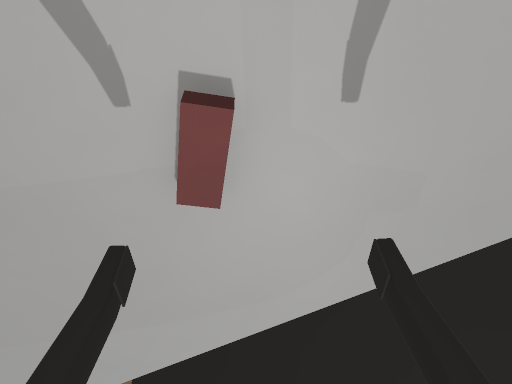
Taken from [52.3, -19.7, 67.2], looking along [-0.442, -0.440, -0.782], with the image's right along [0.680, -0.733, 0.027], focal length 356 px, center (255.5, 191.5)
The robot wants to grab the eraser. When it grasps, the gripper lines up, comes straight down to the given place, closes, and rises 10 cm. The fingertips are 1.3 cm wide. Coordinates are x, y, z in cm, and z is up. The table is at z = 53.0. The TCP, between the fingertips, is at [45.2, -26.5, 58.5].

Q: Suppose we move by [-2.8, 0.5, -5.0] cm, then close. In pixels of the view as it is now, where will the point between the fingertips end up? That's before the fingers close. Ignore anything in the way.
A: [205, 202]

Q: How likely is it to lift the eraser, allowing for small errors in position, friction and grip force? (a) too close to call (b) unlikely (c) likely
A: a

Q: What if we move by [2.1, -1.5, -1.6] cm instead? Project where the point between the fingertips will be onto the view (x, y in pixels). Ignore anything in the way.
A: [316, 213]

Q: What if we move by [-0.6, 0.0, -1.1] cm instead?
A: [241, 241]

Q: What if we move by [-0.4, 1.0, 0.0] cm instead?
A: [222, 247]

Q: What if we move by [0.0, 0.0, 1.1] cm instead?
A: [252, 279]
